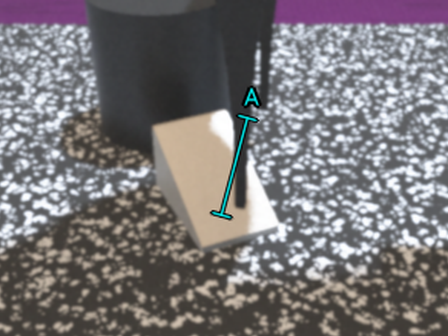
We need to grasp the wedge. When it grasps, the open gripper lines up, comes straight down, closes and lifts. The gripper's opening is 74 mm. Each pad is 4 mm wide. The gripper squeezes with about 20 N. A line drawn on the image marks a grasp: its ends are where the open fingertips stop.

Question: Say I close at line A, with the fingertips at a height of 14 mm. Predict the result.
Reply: It slips out of the fingers as they lift.
